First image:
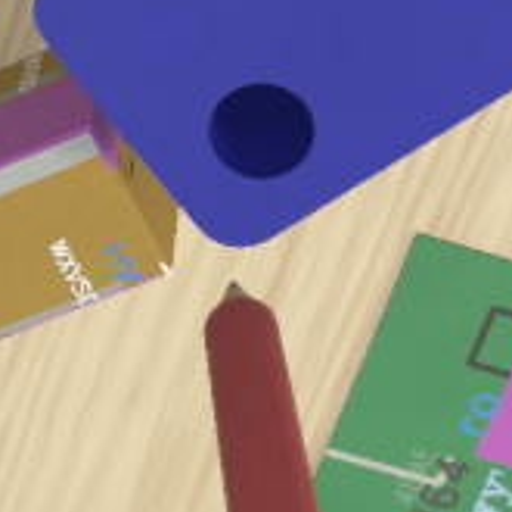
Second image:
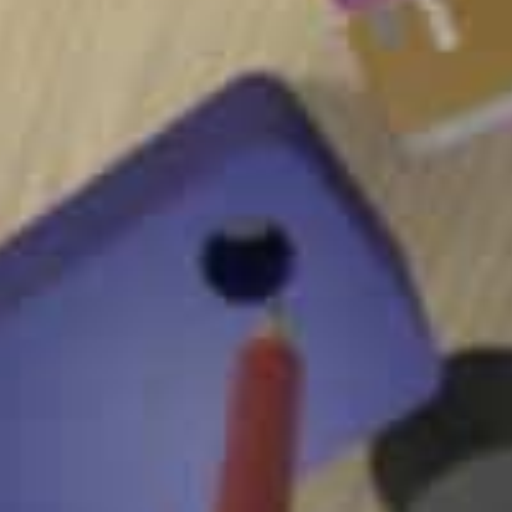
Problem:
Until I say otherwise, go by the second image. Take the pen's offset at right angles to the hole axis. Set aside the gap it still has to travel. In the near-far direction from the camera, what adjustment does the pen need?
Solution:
Move it farther from the camera.
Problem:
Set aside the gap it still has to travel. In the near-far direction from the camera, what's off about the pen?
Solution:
It's too near the camera.
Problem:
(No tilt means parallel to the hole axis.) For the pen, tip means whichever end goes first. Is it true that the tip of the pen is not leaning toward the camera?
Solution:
No
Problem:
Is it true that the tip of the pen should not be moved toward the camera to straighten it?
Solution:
Yes
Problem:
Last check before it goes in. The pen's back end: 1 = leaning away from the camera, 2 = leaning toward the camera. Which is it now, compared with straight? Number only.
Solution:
1
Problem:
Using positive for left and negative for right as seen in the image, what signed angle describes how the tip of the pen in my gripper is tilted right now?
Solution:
-6°
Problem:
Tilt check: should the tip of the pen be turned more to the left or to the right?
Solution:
left
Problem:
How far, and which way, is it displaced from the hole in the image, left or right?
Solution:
2.7 mm right
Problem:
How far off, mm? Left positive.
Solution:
-2.7 mm
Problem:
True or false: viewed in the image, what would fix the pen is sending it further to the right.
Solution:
False
